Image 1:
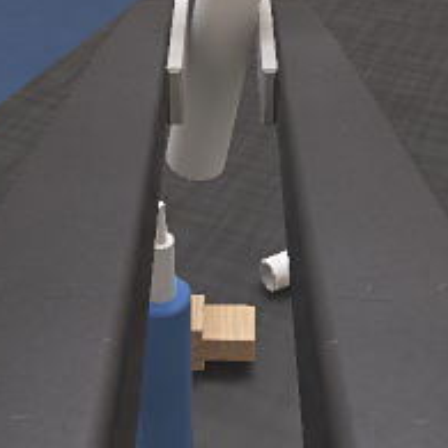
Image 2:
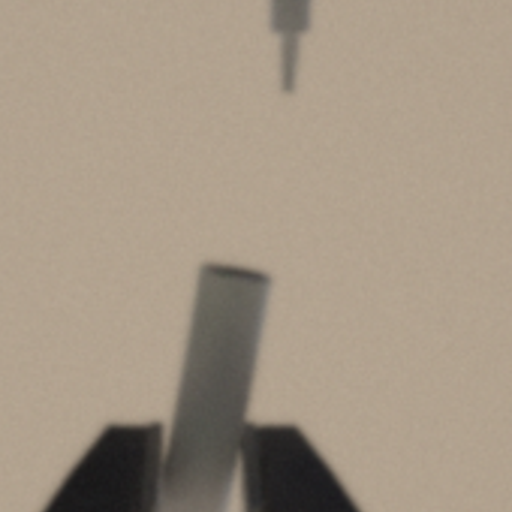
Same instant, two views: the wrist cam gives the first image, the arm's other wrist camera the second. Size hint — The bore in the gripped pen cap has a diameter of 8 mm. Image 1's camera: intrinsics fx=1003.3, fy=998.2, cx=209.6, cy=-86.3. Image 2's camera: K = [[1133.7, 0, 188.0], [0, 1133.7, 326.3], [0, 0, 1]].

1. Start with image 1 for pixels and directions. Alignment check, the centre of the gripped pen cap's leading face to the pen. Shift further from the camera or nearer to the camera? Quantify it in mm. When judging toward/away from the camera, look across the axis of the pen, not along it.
Further, 20.2 mm
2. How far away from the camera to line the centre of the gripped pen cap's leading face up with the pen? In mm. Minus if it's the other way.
20.2
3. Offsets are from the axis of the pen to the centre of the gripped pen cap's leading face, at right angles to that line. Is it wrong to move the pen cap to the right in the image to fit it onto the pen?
Yes
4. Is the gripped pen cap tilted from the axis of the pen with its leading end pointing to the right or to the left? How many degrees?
Left, 9°
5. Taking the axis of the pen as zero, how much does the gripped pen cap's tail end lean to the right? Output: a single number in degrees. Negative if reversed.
9
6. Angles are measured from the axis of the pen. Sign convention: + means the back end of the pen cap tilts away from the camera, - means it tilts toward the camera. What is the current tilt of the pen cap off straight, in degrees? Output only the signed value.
-8
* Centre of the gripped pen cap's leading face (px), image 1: [195, 160]
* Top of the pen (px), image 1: [159, 203]
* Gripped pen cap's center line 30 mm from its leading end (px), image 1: [224, 21]
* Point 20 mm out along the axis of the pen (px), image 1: [157, 117]
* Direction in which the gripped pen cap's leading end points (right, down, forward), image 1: [-0.17, 0.88, 0.44]
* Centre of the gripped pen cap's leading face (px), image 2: [236, 271]
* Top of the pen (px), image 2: [287, 92]
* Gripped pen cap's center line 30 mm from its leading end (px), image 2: [199, 469]
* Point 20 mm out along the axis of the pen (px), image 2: [284, 220]
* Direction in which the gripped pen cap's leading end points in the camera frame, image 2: [0.17, -0.97, -0.19]
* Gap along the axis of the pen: 22.8 mm
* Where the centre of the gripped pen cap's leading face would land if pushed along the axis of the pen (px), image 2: [239, 109]
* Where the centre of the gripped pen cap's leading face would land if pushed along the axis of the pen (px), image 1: [195, 267]
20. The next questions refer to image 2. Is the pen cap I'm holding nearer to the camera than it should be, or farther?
It's nearer than it should be.
